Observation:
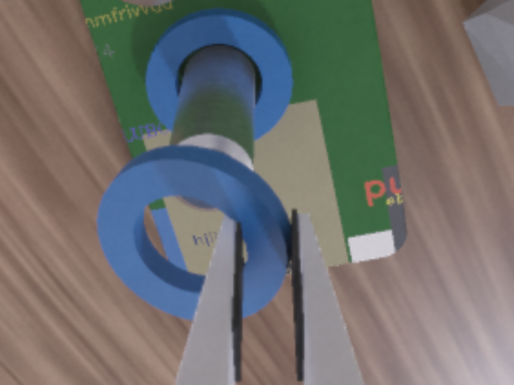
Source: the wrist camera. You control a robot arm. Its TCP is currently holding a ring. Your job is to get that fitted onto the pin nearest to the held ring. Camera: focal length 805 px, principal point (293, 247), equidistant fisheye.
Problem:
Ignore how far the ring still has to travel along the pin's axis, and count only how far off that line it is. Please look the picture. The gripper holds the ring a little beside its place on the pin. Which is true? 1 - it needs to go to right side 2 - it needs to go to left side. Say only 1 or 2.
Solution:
1
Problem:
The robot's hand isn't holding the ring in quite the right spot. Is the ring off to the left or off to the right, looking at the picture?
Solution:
It's off to the left.
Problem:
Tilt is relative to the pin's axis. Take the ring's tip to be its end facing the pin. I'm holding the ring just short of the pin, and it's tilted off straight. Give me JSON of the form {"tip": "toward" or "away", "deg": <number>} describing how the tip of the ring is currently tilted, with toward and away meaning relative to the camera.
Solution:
{"tip": "toward", "deg": 3}
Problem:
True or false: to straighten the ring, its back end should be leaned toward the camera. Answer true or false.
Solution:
true
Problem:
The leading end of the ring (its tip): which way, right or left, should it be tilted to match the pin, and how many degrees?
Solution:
Left, 14°
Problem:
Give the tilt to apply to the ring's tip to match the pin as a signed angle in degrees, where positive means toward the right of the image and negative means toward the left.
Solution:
-14°
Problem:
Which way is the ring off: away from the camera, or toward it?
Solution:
away
